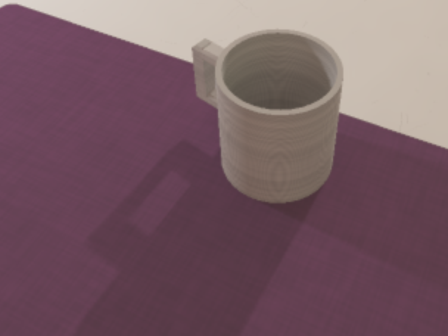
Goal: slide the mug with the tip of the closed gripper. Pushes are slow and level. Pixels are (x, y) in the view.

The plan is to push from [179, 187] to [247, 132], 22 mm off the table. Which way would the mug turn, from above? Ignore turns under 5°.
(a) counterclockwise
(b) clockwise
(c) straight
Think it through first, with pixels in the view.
In the view, it goes mostly right.
The center of mass is at [269, 117]. Projected to the push's height, it's at [269, 128].
The push's line passes above the center of mass.
Pushing right, above the center of mass, turns it clockwise.
Answer: b
